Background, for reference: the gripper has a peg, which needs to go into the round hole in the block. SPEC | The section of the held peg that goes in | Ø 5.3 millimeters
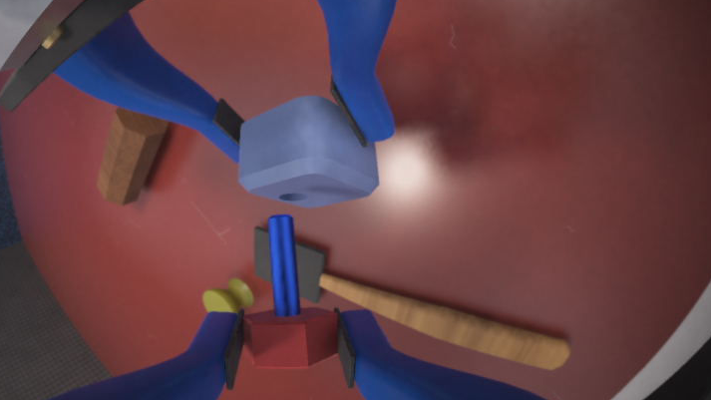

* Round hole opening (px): (293, 197)
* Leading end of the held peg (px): (280, 215)
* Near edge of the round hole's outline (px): (293, 193)
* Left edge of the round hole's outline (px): (278, 197)
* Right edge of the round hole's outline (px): (308, 196)
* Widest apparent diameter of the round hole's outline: 30 px
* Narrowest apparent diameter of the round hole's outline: 8 px
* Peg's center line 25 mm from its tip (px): (289, 336)
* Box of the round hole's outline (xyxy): [278, 193, 308, 200]
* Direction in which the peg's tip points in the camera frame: [-0.08, -0.96, 0.28]
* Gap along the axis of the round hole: 6.8 mm
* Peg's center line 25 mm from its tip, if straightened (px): (281, 338)
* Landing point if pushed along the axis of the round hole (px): (280, 184)

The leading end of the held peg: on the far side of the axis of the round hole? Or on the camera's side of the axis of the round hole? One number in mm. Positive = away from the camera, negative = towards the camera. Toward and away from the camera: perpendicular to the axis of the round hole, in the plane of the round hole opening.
-11.0

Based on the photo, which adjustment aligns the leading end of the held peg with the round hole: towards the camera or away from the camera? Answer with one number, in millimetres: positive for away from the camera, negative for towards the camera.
11.0

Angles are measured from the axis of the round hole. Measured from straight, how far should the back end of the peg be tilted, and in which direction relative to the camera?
4°, toward the camera

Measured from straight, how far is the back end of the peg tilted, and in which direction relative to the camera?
4°, away from the camera

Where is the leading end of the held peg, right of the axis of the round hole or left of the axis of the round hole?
Left

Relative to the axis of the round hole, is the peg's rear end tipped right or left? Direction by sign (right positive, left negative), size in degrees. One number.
4

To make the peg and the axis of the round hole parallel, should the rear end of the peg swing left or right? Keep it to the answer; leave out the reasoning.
Left
